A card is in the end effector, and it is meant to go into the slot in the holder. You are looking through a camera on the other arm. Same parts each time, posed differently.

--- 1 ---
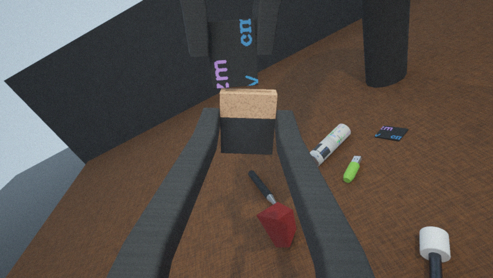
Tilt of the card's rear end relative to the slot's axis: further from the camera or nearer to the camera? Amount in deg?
8° further
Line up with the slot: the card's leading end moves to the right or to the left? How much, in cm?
0.7 cm right
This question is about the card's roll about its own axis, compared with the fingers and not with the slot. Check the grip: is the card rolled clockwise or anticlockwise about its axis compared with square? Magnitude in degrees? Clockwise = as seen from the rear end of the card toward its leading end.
11° clockwise
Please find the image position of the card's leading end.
(235, 86)

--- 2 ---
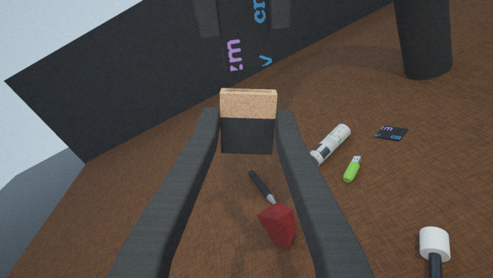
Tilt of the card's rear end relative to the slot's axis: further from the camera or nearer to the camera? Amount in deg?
3° further
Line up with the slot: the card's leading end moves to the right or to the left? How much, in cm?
0.0 cm
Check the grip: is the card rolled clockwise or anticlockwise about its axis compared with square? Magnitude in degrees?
8° anticlockwise
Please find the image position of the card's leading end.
(248, 68)

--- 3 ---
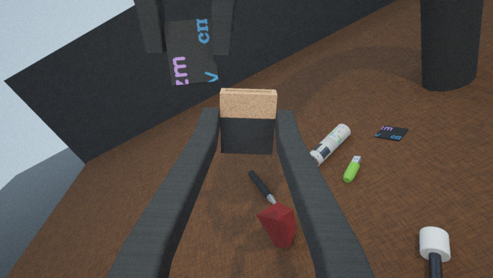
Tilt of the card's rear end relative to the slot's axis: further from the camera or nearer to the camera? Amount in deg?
24° further
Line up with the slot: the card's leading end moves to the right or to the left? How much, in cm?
2.8 cm right
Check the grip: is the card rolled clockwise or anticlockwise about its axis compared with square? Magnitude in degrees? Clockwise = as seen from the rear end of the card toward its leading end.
9° anticlockwise
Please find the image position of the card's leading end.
(195, 83)

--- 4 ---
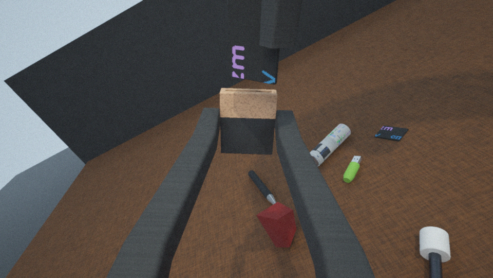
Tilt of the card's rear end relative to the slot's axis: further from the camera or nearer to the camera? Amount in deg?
0°
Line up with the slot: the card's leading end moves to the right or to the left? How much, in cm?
0.1 cm left
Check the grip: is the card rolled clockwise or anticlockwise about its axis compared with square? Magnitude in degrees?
30° anticlockwise
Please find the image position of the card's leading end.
(251, 79)

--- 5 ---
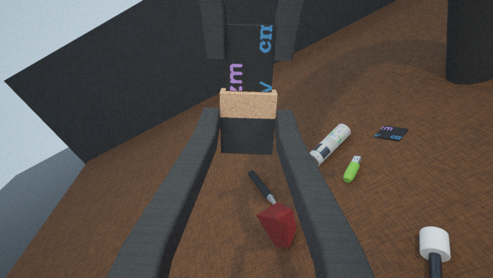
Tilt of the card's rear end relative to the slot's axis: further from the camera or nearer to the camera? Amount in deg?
0°
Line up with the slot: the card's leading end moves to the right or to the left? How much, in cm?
0.0 cm
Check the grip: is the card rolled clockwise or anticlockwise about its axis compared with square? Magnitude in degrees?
0°
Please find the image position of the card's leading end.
(248, 90)

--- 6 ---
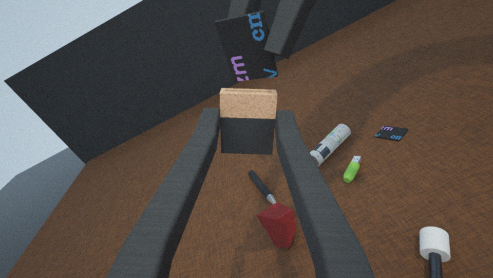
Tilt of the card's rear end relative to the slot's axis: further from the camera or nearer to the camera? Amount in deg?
13° nearer
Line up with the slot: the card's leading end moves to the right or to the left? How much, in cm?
0.3 cm left
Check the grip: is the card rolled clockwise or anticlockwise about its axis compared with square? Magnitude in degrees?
25° anticlockwise
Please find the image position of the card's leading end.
(255, 78)

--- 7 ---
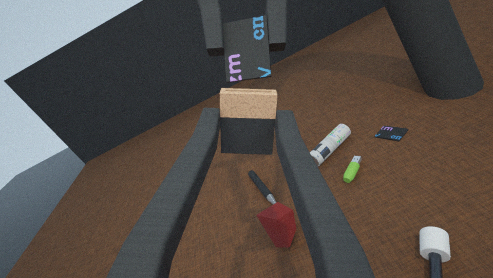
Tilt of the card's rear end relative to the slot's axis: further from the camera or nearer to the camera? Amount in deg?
32° further
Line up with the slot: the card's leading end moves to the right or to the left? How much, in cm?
0.0 cm
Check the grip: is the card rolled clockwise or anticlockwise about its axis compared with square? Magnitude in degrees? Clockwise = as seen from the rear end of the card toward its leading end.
12° clockwise
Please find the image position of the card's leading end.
(248, 79)

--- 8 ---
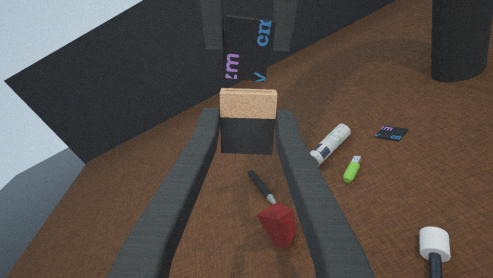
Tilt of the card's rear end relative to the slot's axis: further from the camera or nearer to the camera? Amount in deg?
11° nearer
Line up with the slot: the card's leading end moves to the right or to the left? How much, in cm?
0.3 cm right
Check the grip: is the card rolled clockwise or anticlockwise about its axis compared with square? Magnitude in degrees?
1° clockwise
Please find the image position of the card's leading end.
(243, 79)
